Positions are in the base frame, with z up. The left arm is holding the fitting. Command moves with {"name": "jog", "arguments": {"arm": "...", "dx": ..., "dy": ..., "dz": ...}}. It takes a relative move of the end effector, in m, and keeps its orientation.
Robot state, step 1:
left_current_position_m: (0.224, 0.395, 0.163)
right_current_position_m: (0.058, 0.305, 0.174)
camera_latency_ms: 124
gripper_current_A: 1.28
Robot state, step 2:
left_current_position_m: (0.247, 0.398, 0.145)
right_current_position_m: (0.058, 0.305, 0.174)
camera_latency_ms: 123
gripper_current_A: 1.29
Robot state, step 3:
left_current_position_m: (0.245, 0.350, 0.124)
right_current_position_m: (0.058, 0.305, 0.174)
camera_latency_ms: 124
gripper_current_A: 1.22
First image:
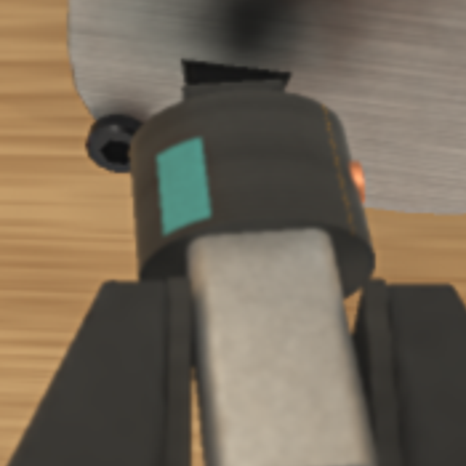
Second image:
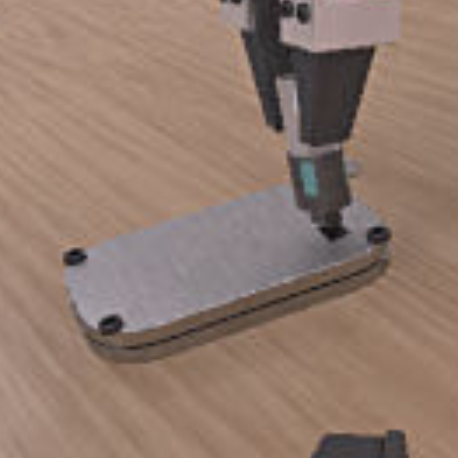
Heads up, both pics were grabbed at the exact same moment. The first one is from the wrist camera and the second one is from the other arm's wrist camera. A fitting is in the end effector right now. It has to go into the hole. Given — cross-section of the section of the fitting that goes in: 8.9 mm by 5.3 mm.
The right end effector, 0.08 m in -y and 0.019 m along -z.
{"name": "jog", "arguments": {"arm": "right", "dx": 0.000, "dy": -0.080, "dz": -0.019}}

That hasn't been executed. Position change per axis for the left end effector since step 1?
(0.021, -0.045, -0.039)

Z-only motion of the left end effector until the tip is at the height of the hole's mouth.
{"name": "jog", "arguments": {"arm": "left", "dx": 0.000, "dy": 0.000, "dz": -0.003}}
